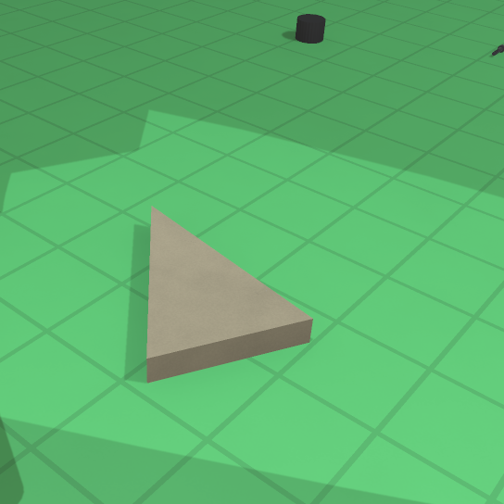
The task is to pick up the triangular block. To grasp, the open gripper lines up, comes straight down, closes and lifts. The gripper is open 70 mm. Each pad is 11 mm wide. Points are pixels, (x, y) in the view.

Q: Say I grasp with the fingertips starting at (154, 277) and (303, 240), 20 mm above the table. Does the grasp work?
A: No.
